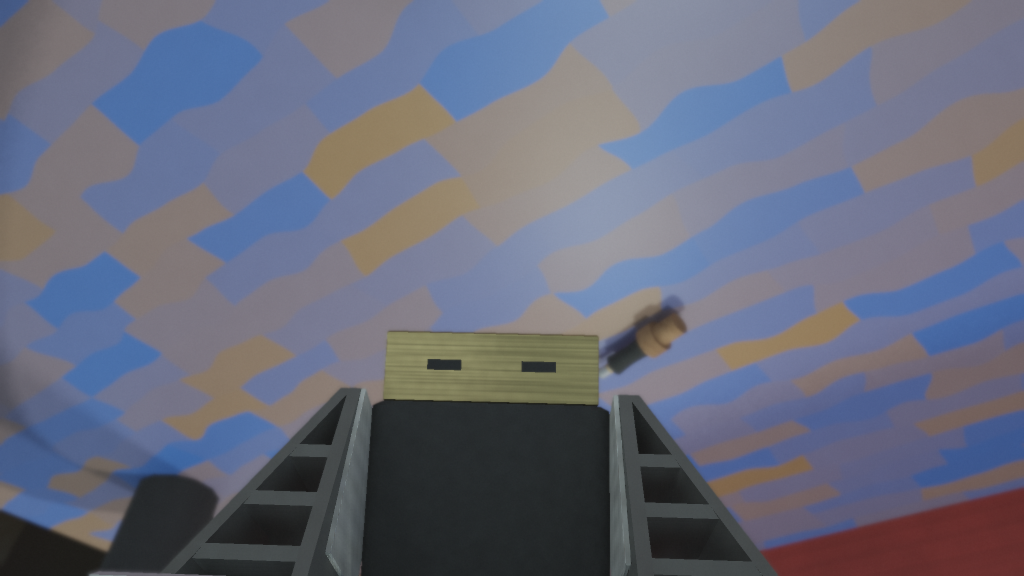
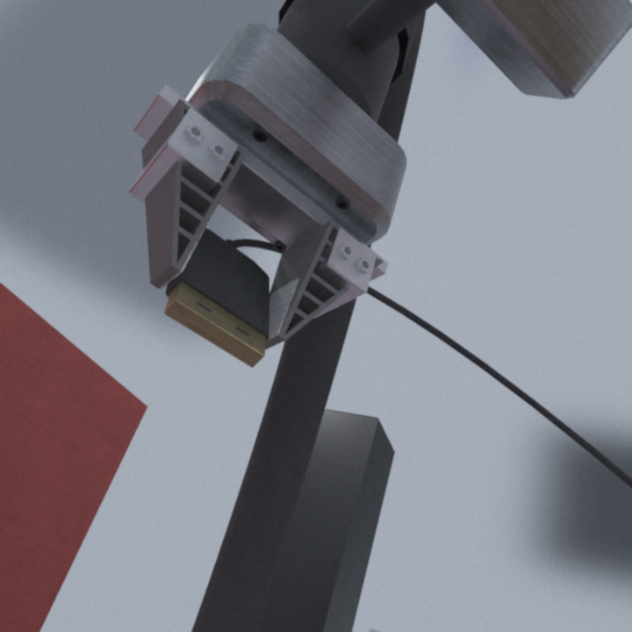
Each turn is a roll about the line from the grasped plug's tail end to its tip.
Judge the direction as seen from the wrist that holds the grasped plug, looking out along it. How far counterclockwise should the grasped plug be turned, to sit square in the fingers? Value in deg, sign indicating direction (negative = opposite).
0.0
